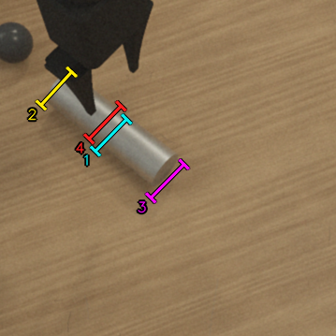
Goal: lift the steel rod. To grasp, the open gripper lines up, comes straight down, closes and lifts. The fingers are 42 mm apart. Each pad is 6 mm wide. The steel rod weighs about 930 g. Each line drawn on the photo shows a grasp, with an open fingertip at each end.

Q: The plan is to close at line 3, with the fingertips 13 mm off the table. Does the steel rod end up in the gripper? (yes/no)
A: no
